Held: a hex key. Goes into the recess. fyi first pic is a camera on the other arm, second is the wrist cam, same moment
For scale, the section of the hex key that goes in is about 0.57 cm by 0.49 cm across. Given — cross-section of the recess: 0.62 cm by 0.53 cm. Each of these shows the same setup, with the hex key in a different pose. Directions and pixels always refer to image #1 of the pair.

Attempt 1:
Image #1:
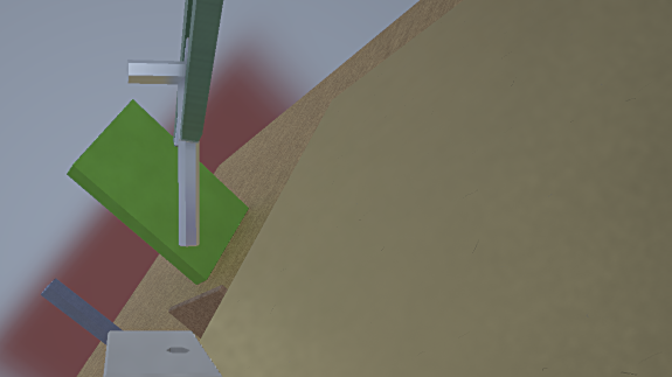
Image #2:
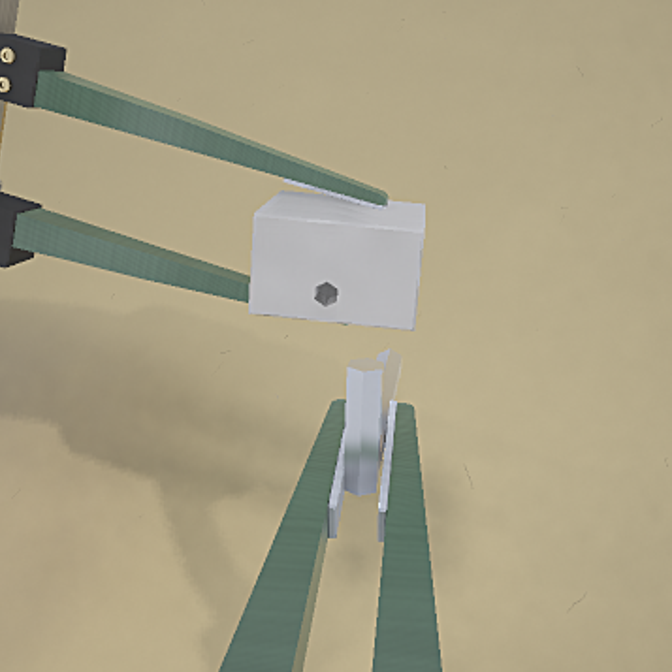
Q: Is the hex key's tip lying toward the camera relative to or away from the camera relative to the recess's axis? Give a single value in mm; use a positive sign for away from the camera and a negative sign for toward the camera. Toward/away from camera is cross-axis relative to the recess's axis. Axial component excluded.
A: 17.4
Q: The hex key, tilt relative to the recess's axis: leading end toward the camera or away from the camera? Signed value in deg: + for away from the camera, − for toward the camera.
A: 3

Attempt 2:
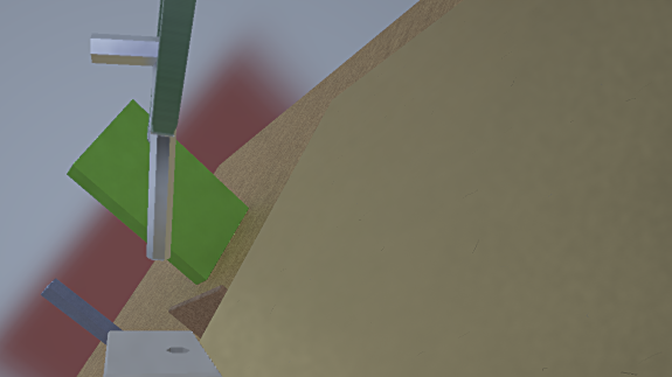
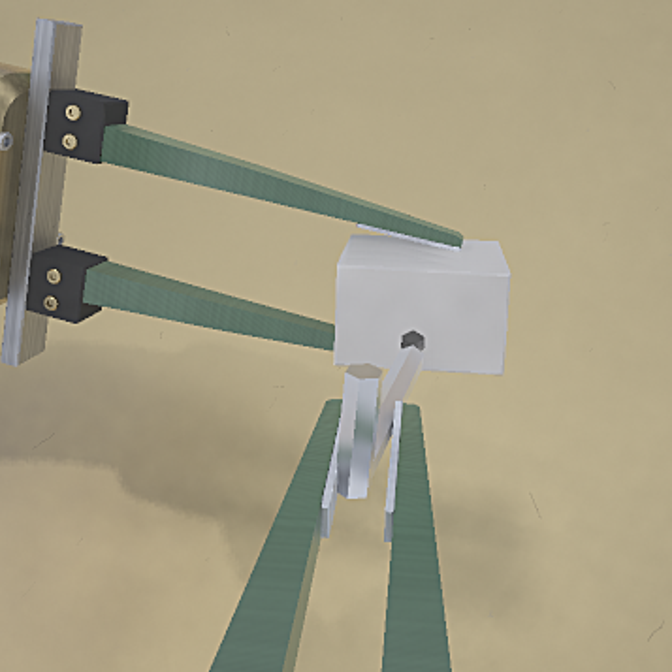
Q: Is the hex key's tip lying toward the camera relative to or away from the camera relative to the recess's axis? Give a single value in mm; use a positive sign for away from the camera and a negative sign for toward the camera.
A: -0.4
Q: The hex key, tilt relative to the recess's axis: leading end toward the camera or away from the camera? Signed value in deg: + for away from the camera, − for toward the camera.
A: 9

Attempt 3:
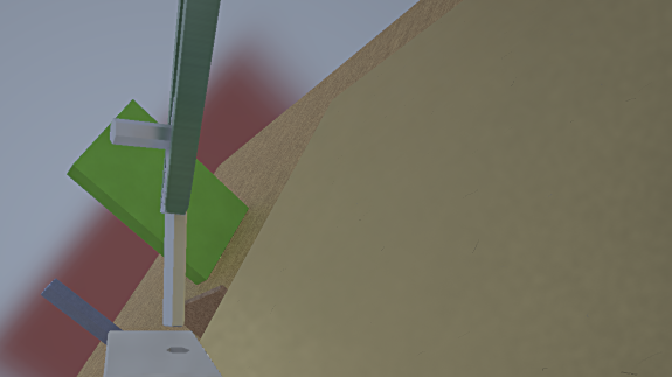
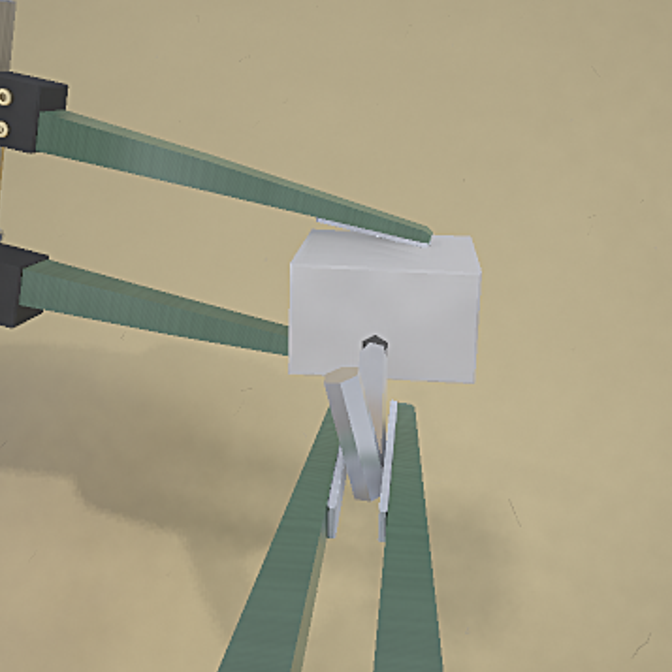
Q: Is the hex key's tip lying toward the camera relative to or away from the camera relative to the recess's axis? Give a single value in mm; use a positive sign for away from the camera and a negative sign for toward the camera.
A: -0.1
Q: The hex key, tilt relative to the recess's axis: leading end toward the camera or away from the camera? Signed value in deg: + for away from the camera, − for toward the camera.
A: -2

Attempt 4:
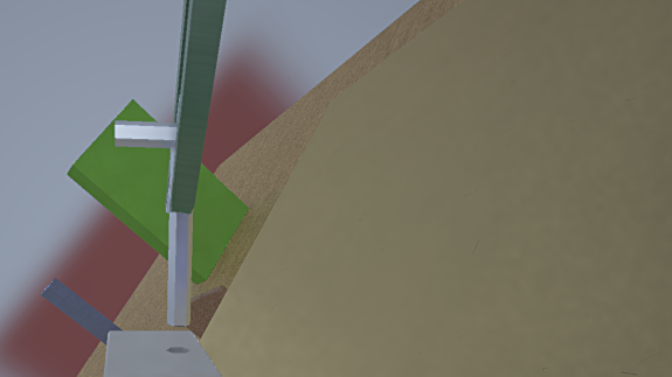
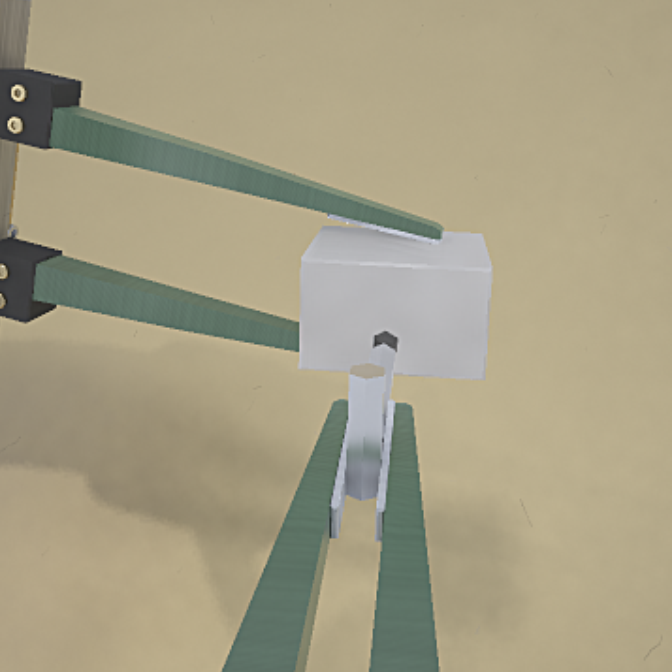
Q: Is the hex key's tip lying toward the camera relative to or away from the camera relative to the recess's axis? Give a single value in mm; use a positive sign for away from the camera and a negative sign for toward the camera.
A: 0.0
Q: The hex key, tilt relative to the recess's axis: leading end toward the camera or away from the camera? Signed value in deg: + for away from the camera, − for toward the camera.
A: 0
